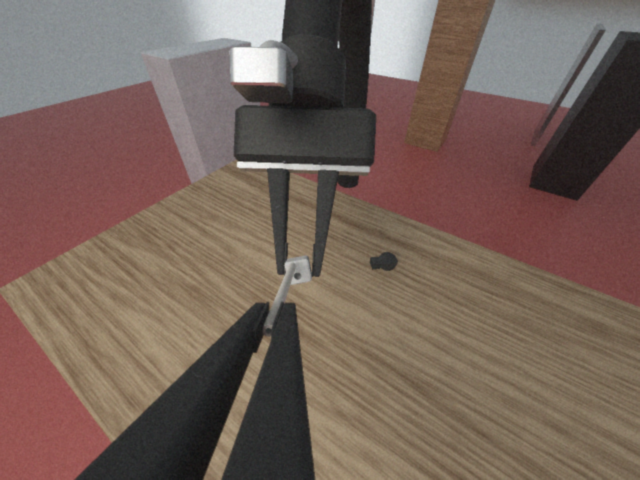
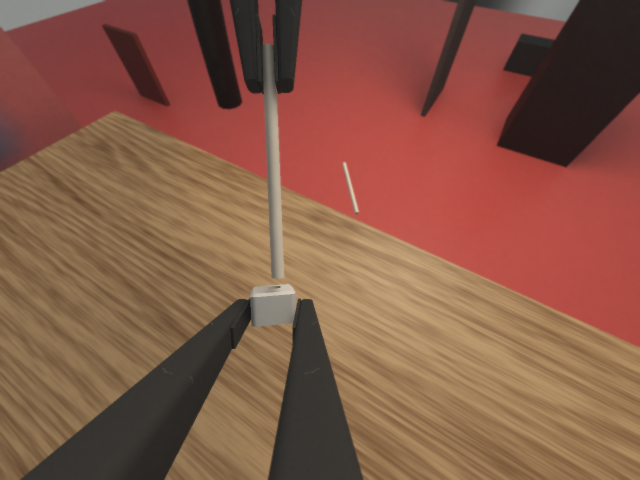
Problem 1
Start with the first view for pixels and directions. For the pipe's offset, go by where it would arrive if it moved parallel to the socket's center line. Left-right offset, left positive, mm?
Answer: 7 mm
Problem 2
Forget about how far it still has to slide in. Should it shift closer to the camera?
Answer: No
